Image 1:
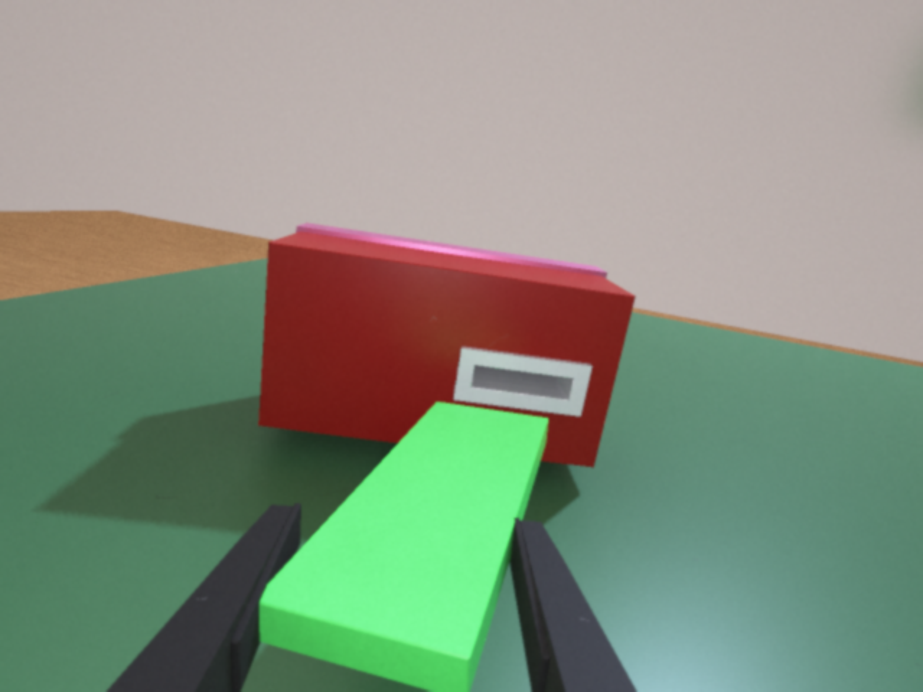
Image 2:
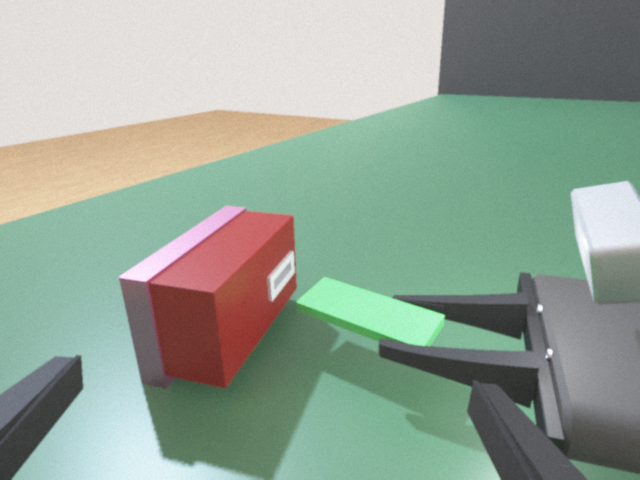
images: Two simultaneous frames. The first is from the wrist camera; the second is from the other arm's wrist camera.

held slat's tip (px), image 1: (490,421)
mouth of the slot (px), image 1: (522,383)
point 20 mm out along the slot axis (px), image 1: (533,411)
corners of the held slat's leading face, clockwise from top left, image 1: (437,401), (548,418), (546,441), (436,424)
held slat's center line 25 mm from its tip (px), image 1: (463,466)
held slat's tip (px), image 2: (311,293)
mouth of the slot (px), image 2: (283,275)
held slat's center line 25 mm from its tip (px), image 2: (347,306)
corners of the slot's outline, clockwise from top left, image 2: (291,260), (291,269), (274,291), (273,281)
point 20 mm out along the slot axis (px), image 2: (314,279)
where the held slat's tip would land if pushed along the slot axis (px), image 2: (277,288)
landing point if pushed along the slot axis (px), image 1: (484,390)
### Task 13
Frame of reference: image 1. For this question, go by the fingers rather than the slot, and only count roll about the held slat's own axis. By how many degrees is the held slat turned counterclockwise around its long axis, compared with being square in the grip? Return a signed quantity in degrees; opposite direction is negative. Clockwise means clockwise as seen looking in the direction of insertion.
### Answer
2.5
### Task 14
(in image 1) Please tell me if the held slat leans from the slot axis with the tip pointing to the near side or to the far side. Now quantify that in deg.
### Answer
7.1° to the far side
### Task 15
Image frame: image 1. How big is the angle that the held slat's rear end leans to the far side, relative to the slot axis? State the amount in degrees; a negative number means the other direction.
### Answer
-7.1
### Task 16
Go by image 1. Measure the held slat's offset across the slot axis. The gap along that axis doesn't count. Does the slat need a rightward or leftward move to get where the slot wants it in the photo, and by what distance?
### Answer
Rightward, 10.9 mm
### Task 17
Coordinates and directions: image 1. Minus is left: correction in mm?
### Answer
10.9 mm
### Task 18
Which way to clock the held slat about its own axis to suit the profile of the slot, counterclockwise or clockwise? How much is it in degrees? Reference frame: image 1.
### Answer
6.0° clockwise
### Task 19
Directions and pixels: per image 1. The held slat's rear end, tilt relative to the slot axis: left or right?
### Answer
left
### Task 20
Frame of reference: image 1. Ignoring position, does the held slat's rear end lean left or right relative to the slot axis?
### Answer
left
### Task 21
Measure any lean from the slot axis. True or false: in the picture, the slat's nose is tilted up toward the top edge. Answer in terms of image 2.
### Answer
True
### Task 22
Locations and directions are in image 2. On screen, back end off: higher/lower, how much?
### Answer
Lower, 9.1°
